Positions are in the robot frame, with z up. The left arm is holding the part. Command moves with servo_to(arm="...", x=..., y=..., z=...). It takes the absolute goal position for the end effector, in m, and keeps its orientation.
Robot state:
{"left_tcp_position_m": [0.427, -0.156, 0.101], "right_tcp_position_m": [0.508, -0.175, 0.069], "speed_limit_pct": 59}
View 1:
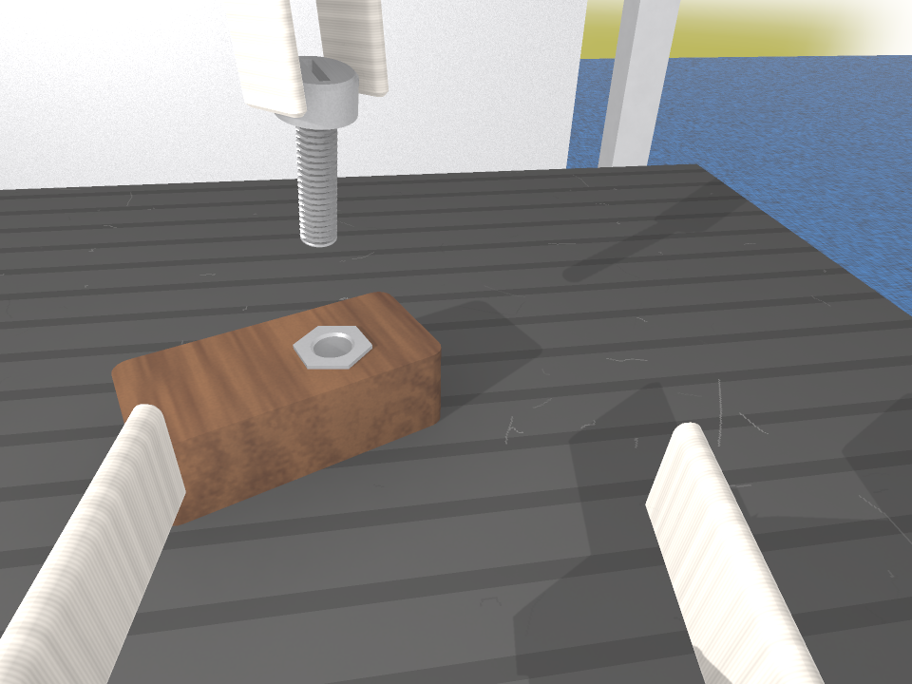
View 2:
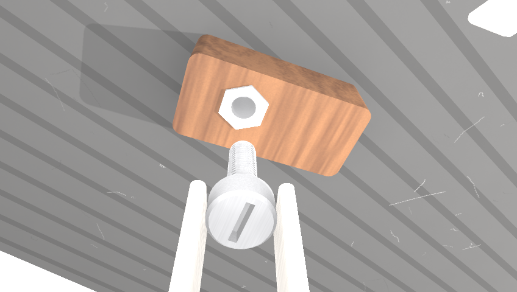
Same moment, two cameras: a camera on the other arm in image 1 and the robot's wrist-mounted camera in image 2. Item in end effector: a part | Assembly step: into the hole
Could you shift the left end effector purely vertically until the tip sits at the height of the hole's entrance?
servo_to(arm="left", x=0.427, y=-0.156, z=0.065)
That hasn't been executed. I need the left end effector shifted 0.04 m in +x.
servo_to(arm="left", x=0.467, y=-0.156, z=0.101)
